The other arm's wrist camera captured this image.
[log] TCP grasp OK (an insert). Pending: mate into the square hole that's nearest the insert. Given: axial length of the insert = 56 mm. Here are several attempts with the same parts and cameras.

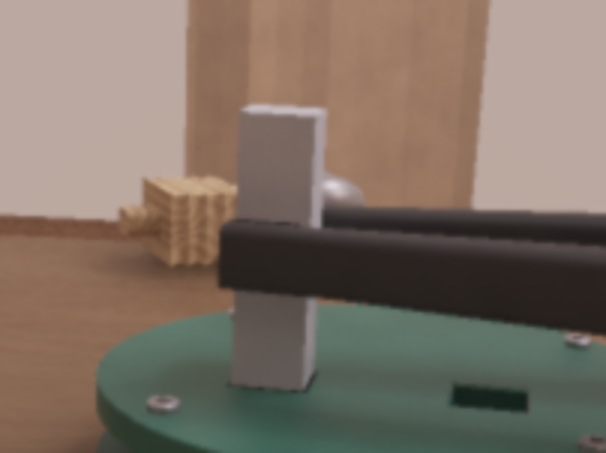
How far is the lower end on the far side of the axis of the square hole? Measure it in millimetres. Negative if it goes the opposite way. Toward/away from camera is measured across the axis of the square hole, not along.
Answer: 0.0
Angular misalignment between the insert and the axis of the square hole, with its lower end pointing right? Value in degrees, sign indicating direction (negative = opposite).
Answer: 0
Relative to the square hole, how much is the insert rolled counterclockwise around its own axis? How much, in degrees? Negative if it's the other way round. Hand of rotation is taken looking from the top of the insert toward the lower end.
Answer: 0
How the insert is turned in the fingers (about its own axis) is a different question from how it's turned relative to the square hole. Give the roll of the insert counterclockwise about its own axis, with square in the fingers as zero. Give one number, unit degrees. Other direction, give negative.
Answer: 0
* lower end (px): (273, 377)
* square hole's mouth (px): (273, 378)
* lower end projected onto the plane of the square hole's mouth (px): (273, 378)

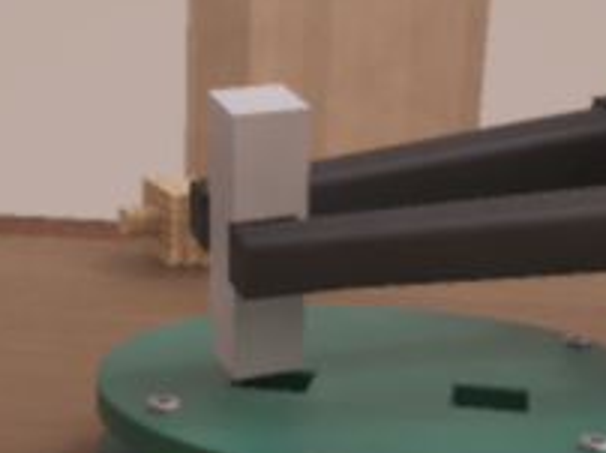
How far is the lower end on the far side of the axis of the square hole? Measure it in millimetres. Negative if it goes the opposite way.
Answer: 0.5
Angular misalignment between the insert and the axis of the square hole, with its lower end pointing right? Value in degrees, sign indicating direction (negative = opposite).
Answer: 1
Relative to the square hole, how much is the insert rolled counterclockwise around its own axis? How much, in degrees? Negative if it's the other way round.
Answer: 31
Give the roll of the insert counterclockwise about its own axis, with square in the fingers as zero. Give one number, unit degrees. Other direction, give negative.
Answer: 0
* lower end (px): (256, 357)
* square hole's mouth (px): (273, 378)
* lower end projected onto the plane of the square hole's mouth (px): (255, 377)

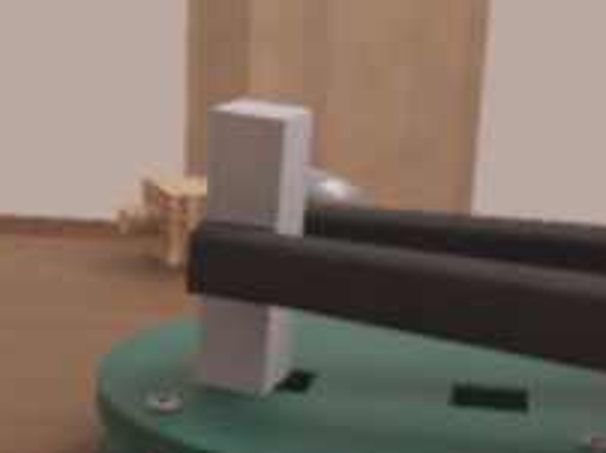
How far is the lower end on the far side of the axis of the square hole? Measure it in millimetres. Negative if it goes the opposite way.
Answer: -3.5
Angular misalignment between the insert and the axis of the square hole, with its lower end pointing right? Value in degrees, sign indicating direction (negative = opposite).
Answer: -2
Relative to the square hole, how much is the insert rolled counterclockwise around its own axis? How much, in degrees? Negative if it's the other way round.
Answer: -11
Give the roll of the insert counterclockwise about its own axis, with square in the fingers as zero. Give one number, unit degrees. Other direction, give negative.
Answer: -10
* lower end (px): (242, 377)
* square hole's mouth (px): (273, 378)
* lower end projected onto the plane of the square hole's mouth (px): (242, 382)

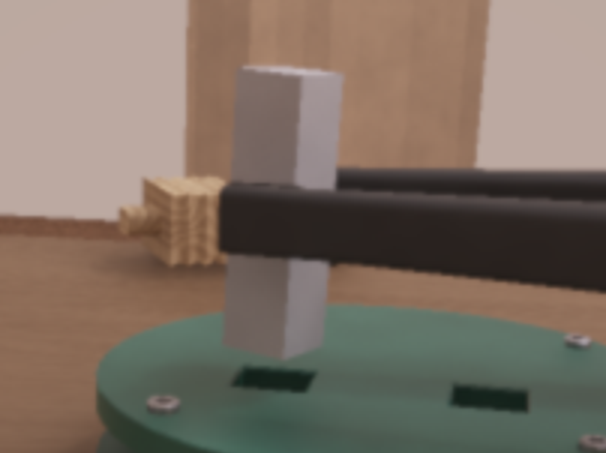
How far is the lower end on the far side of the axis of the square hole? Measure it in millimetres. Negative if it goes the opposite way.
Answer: -2.7
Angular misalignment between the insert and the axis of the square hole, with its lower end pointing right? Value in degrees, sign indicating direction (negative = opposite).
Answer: -1
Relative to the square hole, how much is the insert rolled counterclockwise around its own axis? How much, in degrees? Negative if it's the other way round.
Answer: -24
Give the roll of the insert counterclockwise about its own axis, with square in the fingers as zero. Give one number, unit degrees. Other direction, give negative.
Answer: -24
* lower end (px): (272, 345)
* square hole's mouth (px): (273, 378)
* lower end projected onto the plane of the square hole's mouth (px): (271, 382)

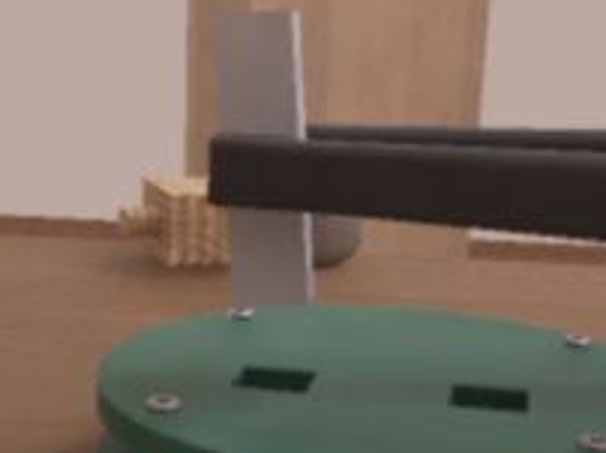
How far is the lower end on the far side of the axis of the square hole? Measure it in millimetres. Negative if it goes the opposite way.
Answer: -7.6
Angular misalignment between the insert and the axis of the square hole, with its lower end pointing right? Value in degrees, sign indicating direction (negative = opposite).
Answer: 6
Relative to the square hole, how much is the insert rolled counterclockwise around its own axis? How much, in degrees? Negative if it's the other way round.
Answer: 5
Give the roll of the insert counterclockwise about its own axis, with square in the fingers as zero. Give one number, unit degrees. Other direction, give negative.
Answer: 0
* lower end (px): (274, 301)
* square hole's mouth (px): (273, 378)
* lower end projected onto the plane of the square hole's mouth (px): (270, 388)

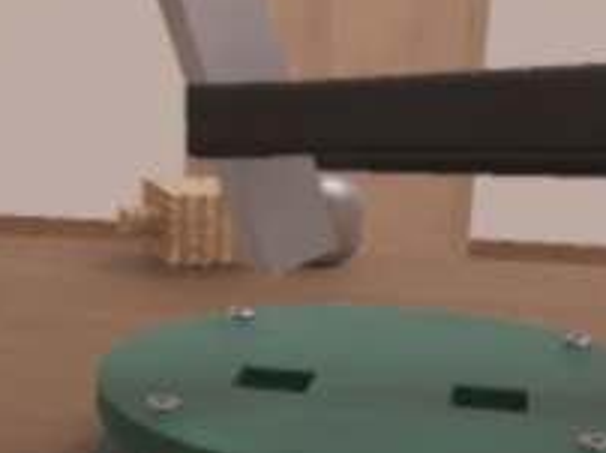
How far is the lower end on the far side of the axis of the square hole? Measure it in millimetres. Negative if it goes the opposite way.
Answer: -7.3
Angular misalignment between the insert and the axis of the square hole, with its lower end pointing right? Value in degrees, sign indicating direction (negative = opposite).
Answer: 19
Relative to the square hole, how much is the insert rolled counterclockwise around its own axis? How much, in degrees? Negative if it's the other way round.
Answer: 32
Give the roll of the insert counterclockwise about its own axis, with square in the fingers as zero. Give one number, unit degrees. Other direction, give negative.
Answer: 23
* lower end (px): (291, 255)
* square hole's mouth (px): (273, 378)
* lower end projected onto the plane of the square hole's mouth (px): (285, 389)

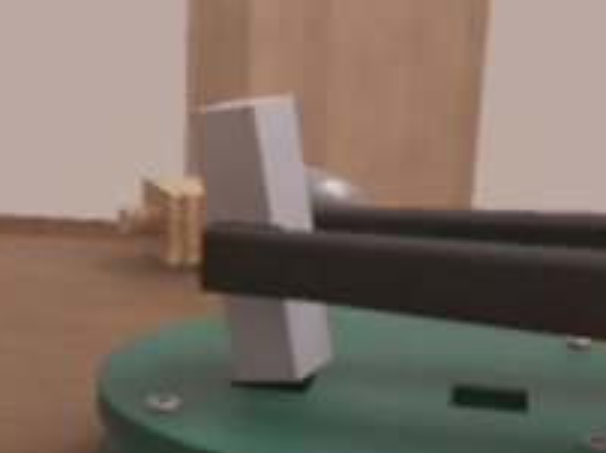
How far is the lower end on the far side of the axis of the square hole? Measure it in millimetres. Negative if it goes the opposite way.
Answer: -0.5
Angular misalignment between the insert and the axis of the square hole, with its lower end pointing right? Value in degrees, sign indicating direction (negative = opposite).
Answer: 11
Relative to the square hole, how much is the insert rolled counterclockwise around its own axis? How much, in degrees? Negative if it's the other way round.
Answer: -21
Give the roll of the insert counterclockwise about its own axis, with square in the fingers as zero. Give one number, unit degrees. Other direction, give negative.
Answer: -21
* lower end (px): (284, 370)
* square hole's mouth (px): (273, 378)
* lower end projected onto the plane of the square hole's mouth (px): (284, 379)

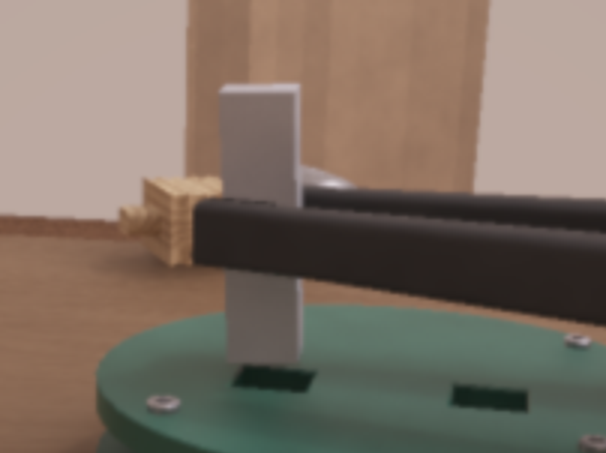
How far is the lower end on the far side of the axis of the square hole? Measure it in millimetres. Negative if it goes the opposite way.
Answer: 6.2
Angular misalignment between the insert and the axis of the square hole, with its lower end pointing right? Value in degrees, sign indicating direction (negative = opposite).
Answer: 3
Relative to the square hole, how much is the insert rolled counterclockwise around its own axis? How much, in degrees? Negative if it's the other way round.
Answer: 5
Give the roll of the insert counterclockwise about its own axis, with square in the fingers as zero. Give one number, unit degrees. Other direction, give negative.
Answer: 12
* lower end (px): (265, 352)
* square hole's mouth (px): (273, 378)
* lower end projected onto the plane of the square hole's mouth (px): (265, 370)
